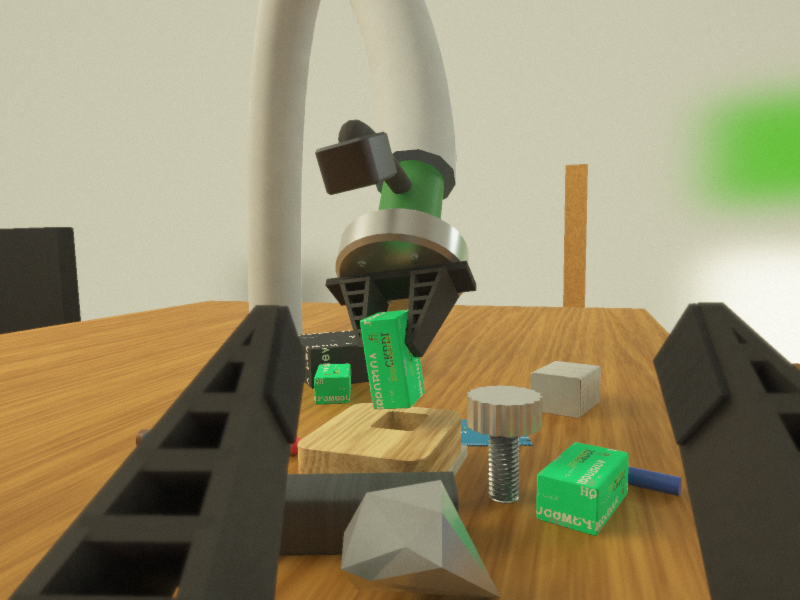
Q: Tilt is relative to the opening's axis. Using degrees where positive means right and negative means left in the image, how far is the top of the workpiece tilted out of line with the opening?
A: -7.3°
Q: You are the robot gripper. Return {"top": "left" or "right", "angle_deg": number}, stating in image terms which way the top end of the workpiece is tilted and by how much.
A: {"top": "left", "angle_deg": 7.3}
